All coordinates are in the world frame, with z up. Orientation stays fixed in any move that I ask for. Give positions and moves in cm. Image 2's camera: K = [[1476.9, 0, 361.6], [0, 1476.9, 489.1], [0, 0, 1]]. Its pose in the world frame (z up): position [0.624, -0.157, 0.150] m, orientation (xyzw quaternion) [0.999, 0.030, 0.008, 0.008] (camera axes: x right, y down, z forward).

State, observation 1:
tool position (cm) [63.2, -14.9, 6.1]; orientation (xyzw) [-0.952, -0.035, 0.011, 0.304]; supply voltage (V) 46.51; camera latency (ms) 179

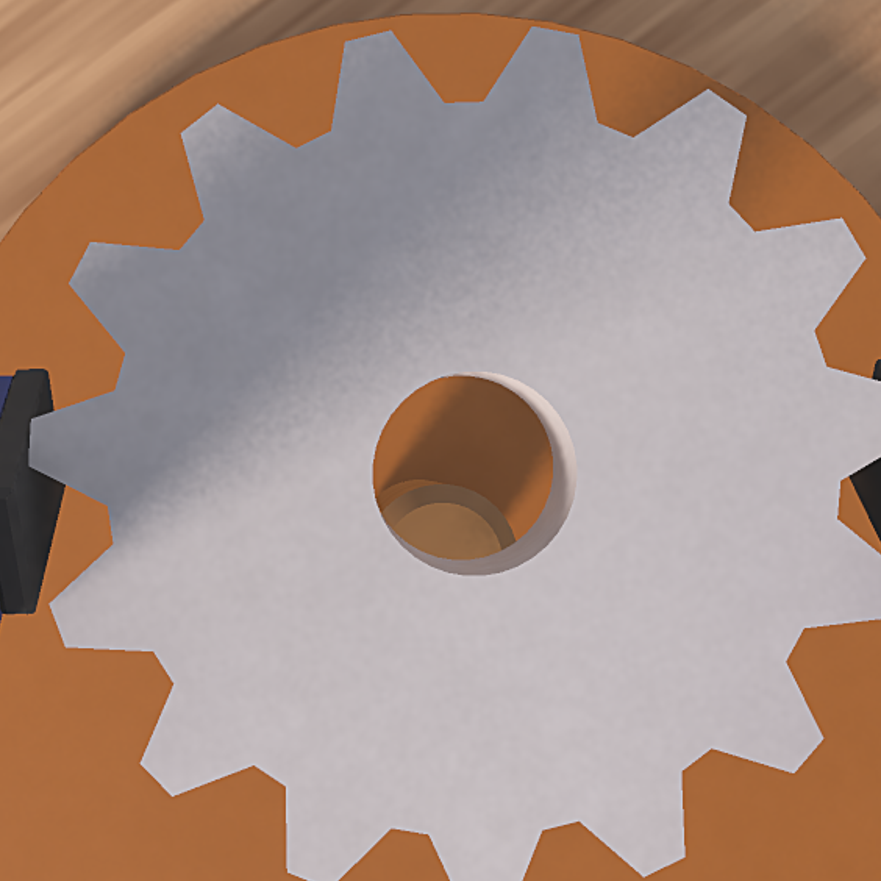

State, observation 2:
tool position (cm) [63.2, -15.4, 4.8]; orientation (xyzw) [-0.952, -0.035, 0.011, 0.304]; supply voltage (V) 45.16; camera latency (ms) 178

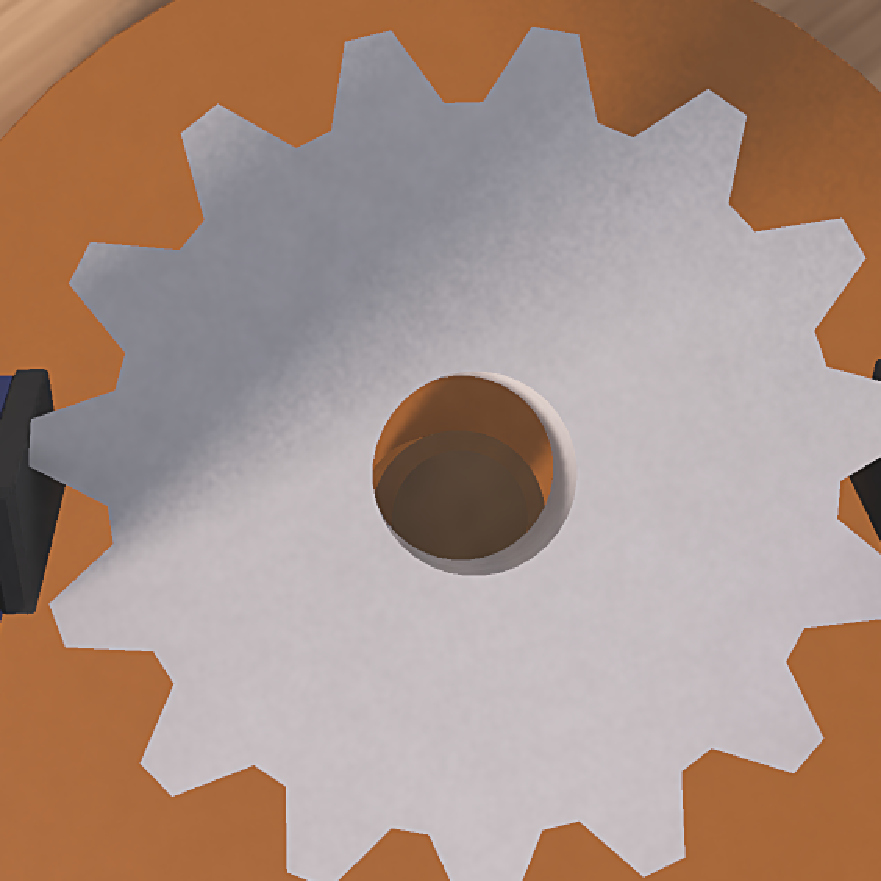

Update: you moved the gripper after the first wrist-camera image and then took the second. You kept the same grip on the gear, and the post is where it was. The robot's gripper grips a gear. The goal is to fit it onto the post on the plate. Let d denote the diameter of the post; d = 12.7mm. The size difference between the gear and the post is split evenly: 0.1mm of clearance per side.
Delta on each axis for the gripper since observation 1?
[0.0, -0.5, -1.3]

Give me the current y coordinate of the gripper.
-15.4 cm

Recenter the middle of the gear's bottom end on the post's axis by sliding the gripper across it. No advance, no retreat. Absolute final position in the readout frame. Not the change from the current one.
[63.2, -15.8, 4.8]

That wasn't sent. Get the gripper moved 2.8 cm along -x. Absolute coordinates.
[60.4, -15.4, 4.8]
